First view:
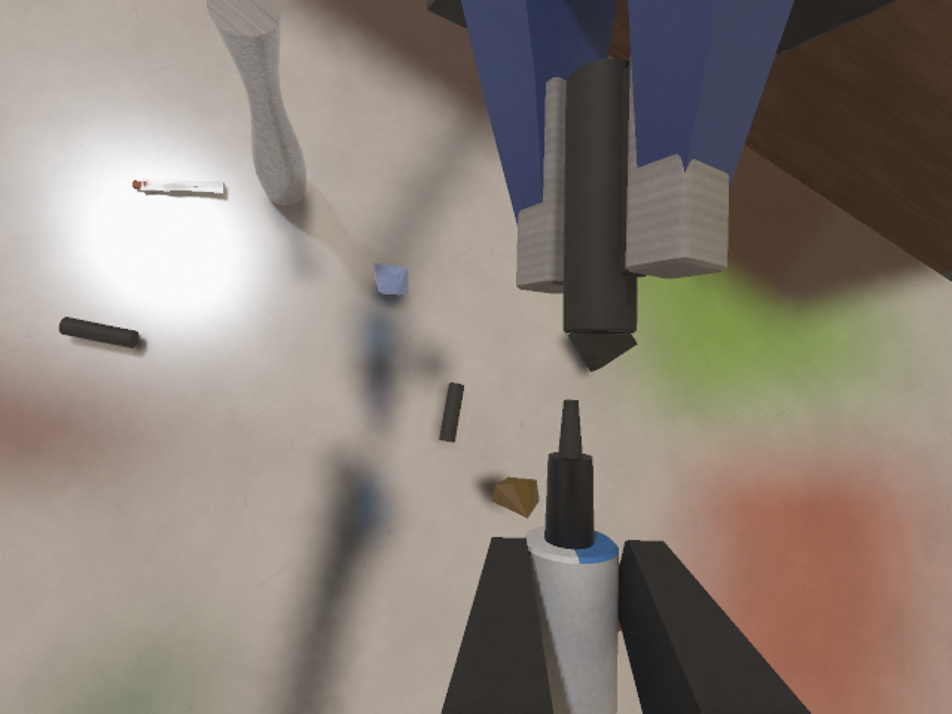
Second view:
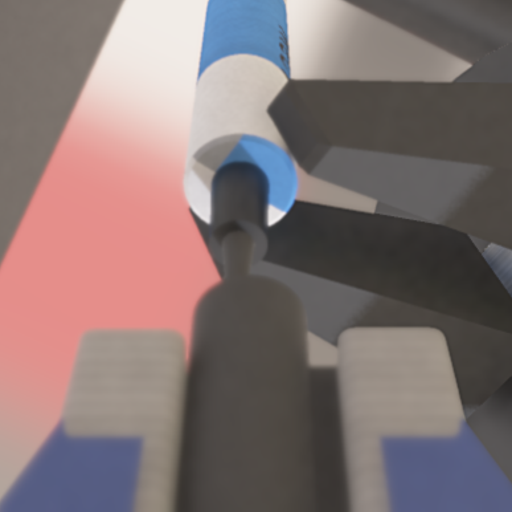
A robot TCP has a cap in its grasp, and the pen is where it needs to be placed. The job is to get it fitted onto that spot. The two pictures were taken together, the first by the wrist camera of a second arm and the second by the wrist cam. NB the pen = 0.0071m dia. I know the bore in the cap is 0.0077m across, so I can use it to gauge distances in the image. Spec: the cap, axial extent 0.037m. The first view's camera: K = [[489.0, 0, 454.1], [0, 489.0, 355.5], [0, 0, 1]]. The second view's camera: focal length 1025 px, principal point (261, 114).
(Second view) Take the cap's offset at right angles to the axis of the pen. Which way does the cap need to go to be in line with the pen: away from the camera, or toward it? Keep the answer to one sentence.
It needs to go away from the camera.
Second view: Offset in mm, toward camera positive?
4 mm
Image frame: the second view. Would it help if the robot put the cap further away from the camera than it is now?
Yes
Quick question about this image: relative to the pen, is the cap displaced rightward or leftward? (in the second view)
It's displaced rightward.
